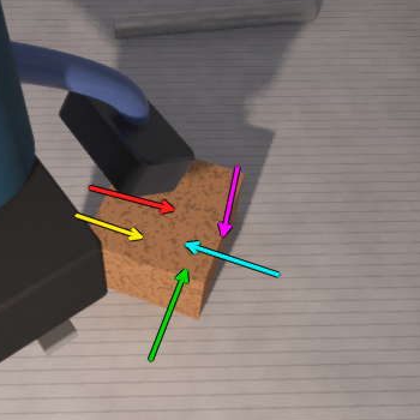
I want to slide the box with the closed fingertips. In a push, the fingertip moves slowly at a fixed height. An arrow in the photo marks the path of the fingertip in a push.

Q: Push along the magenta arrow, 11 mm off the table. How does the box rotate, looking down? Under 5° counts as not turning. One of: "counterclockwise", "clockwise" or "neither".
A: clockwise
